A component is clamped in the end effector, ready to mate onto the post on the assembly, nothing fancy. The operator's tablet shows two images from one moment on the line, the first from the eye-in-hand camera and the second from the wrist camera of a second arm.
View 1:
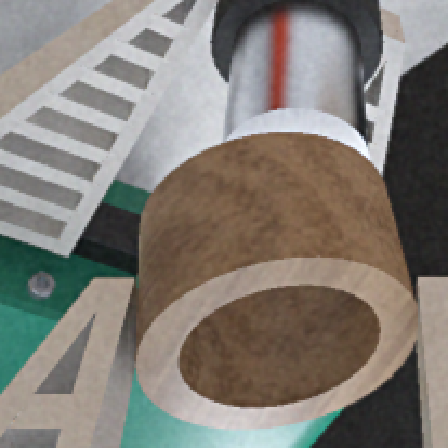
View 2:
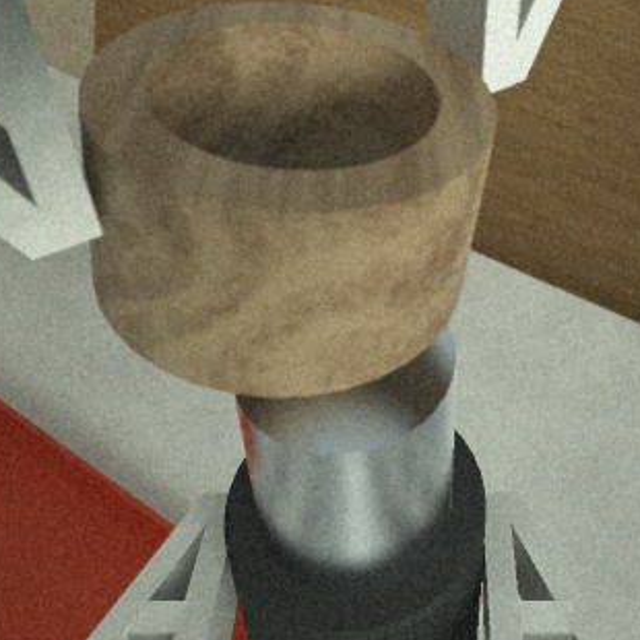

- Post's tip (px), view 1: [294, 163]
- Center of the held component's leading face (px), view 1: [266, 218]
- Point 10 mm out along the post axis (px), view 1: [293, 221]
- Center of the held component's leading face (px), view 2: [285, 253]
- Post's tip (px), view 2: [344, 353]
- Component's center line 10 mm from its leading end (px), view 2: [292, 163]
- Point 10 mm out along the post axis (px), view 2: [338, 279]
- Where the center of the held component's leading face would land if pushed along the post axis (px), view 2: [297, 343]
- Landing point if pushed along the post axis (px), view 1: [269, 146]
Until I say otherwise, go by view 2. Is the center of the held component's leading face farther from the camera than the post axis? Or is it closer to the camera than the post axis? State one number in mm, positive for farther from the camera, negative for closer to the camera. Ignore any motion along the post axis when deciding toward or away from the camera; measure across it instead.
2.1
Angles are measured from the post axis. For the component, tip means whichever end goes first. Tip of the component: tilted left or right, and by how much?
Left by 8.3°
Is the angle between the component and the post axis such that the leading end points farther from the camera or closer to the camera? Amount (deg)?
1.4° closer
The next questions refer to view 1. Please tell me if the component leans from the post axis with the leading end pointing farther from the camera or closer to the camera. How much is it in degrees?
0.9° closer
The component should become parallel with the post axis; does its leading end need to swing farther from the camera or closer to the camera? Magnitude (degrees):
0.9° farther
